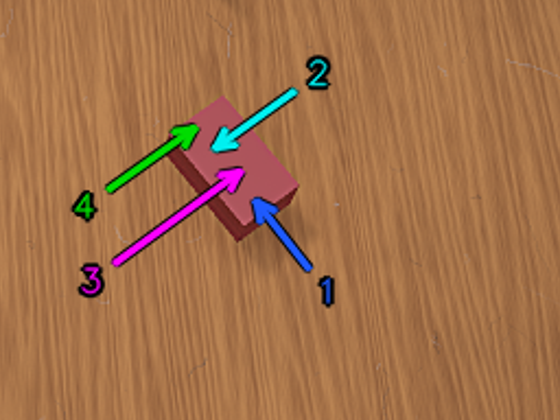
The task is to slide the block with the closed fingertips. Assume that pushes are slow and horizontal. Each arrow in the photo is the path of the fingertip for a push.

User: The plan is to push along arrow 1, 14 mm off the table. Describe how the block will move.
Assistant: It slides along with almost no turn.
